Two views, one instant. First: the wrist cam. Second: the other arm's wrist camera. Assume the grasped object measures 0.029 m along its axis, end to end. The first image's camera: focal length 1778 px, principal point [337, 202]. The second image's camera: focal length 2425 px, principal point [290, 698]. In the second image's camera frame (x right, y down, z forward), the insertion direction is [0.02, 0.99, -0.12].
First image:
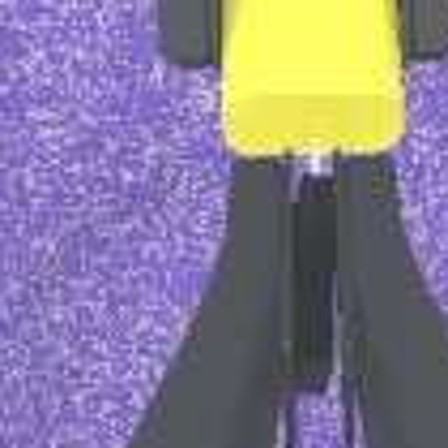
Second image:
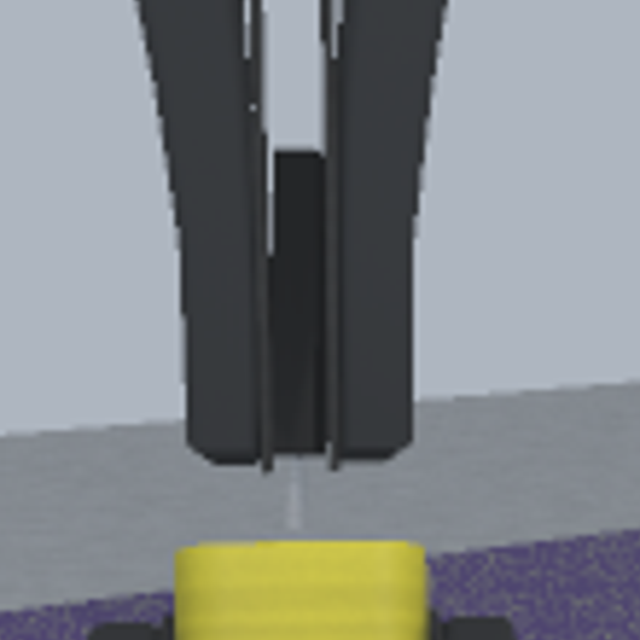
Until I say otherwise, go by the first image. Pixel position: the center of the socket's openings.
[321, 123]

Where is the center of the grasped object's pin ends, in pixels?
[315, 148]

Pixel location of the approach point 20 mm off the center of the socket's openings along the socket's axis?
[326, 293]

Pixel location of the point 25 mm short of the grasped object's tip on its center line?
[313, 343]

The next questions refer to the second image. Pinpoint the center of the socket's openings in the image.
[288, 556]

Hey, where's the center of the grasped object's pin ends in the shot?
[297, 530]

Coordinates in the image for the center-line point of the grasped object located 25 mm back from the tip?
[301, 207]

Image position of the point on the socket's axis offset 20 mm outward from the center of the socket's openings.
[283, 305]

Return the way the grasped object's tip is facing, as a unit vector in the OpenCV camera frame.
[-0.01, 1.00, 0.07]

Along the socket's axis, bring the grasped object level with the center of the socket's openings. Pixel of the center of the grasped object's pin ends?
[297, 559]

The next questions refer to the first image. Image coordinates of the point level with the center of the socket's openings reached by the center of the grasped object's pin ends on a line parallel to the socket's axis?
[314, 129]

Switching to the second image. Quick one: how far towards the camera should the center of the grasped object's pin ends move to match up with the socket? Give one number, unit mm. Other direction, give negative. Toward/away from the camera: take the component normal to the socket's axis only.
1.3

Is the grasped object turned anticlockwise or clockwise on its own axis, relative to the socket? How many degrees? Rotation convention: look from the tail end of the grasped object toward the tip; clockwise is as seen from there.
Hard to tell from this view: probably between 59° clockwise and 5° anticlockwise. A closer look or another angle would help.

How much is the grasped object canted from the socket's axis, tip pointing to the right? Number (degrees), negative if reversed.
-2

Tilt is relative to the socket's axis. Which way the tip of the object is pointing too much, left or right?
It points too much to the left.

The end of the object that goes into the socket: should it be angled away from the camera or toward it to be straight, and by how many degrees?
Toward the camera, 11°

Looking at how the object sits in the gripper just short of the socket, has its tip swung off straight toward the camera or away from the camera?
Its tip has swung 11° away from the camera.

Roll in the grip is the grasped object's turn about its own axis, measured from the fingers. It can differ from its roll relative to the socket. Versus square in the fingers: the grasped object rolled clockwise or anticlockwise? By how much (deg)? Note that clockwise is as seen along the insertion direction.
Can't tell exactly from this view: probably between 22° clockwise and 42° anticlockwise. A closer look or another angle would help.

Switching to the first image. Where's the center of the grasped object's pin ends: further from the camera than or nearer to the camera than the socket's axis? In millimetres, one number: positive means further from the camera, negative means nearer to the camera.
1.3
